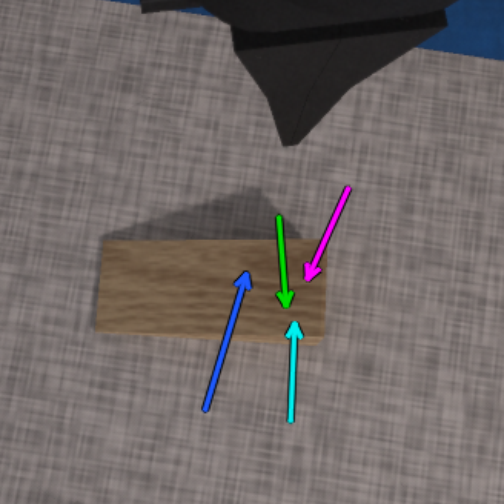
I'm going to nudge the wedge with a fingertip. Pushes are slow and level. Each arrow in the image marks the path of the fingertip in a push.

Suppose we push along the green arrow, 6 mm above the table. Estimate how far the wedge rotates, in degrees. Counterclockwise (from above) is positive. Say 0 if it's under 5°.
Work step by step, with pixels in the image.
The push goes from [278, 217] to [286, 305].
In the image, it goes mostly down.
The center of mass is at [239, 291].
The push's line passes right of the center of mass.
Pushing down, right of the center of mass, turns it clockwise.
Answer: -28
